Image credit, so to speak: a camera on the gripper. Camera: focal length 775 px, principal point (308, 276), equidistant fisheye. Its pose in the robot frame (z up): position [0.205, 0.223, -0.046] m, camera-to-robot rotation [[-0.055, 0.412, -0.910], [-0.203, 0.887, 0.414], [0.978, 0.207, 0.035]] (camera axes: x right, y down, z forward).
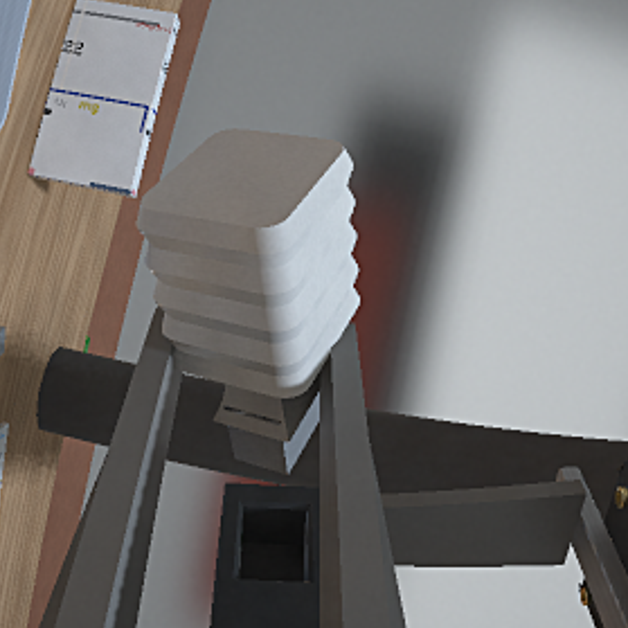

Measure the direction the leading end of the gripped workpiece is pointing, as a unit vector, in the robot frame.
[-0.21, 0.94, 0.26]
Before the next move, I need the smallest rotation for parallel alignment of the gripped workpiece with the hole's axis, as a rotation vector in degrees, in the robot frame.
[-8, 2, -12]
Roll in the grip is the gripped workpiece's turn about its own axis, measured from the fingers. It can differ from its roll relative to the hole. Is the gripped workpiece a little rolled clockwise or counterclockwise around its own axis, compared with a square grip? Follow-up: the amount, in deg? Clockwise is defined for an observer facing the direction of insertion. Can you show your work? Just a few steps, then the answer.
Across its leading end, its midline runs from (258, 427) to (307, 441)
Square in the fingers, that would run from (255, 435) to (309, 433)
So it's rolled about 23° clockwise
So: Clockwise, 23°
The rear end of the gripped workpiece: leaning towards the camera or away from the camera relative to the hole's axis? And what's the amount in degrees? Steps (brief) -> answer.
If it were straight, the gripped workpiece would be seen about 54° from end-on
It's seen about 43° from end-on
Its rear end leans 54 - 43 = 11° towards the camera, so its leading end points away from the camera
So: Towards, 11°
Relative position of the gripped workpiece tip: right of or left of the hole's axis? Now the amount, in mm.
Right, 0.2 mm
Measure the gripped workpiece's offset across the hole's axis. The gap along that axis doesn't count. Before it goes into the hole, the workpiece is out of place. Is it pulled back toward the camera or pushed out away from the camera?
Pushed out
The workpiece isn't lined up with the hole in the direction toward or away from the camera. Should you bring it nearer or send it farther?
Nearer
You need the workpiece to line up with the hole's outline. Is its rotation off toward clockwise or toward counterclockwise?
It's off toward clockwise.
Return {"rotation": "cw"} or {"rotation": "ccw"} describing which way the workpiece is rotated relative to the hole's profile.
{"rotation": "cw"}
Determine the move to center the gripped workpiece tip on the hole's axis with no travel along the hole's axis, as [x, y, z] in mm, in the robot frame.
[6.7, 0.0, 0.1]
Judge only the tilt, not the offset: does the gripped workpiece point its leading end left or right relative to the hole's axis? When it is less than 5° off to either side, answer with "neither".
Right
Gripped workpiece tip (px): (282, 434)
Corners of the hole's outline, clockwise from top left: (243, 503), (307, 506), (309, 579), (238, 575)
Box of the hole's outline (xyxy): [238, 503, 309, 579]
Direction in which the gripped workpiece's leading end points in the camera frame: [0.08, 0.81, 0.59]
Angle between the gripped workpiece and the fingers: 86°
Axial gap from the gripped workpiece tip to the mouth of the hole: 22.5 mm
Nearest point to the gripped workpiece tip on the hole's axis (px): (280, 454)
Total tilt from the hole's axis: 14°
